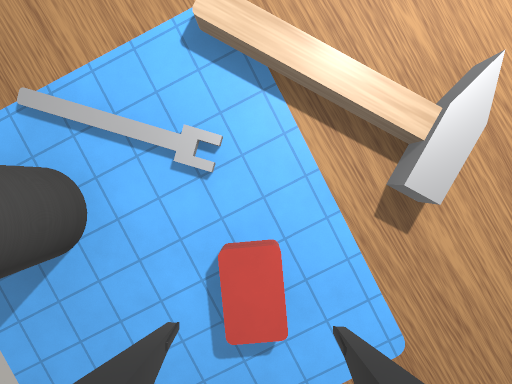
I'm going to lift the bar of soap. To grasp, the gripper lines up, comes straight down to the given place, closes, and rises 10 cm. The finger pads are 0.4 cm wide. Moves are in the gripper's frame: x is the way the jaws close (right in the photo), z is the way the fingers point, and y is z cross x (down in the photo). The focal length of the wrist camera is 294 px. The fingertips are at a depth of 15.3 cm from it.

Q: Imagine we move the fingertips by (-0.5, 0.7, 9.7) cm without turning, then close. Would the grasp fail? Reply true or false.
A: false

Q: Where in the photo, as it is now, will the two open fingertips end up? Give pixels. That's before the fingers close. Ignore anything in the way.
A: (203, 276) and (297, 278)
